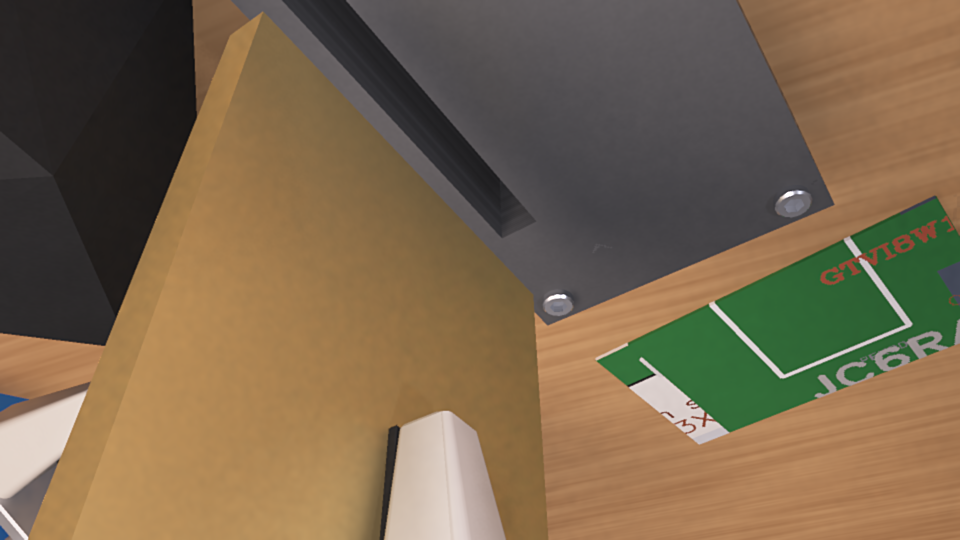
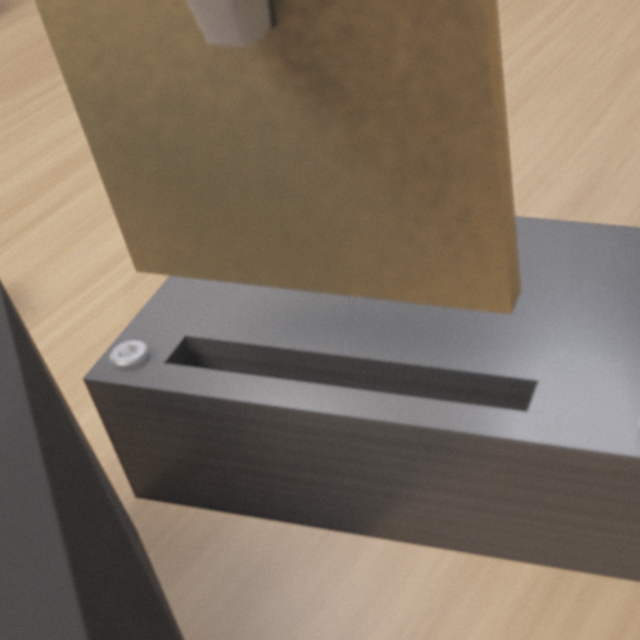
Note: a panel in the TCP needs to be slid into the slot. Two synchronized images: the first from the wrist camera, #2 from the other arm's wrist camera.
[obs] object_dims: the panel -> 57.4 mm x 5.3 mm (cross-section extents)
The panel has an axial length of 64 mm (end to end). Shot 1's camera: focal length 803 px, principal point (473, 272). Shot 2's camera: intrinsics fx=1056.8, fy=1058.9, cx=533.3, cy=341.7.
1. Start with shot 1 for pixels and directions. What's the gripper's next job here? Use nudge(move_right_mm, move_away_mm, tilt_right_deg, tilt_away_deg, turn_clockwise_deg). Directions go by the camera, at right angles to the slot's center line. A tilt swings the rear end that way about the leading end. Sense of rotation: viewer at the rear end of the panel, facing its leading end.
nudge(0.3, 0.4, 0, 0, 0)
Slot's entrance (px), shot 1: (413, 111)
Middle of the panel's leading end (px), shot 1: (404, 183)
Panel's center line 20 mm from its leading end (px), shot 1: (393, 295)
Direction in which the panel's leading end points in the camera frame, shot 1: [0.00, -0.73, 0.68]
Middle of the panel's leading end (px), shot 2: (323, 282)
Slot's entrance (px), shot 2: (346, 371)
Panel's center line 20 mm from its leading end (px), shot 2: (294, 160)
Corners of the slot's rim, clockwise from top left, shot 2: (184, 335), (539, 380), (527, 412), (163, 363)
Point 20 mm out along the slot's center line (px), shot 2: (322, 265)
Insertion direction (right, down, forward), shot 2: [0.06, 0.77, 0.64]
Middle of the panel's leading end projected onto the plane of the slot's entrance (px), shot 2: (343, 371)
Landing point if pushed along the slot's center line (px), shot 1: (411, 109)
